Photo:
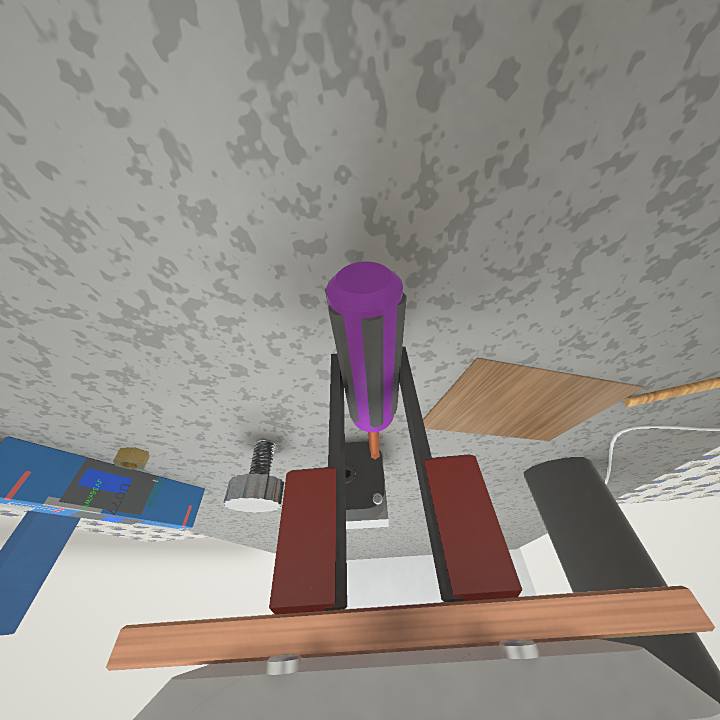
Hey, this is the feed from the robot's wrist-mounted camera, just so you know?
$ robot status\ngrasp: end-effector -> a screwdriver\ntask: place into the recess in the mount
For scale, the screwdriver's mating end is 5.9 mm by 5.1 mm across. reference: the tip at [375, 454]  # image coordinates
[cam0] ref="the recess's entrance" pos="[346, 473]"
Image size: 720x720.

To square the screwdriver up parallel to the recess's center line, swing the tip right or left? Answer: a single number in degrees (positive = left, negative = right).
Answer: -1
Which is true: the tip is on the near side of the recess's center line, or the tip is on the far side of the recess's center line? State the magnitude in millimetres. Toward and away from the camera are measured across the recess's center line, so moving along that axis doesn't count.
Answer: 5 mm to the near side
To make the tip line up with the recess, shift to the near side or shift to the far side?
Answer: far side
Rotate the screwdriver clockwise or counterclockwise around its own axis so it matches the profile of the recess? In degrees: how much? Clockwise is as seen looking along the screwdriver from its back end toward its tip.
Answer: Hard to tell from this view: somewhere between 18 degrees clockwise and 11 degrees counterclockwise. A closer look or another angle would help.
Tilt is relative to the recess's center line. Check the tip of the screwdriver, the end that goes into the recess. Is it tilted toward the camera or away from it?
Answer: Away from it
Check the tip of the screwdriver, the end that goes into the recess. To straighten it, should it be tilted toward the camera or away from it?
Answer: Toward the camera
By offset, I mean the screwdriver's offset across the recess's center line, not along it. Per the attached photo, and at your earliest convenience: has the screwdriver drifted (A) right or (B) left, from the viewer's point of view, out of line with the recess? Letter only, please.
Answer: A
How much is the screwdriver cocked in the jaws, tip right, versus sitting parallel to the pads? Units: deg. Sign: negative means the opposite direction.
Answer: -1
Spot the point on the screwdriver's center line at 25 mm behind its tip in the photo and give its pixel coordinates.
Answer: [374, 438]
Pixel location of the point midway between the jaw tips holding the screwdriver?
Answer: [368, 359]
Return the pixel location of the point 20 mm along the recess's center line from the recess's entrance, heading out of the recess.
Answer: [343, 463]
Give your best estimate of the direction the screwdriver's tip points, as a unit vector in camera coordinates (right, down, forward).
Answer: [0.07, 0.63, 0.77]
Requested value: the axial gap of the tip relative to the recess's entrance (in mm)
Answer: 32
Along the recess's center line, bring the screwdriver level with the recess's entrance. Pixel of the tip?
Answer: [377, 472]
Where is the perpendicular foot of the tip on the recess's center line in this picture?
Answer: [340, 455]
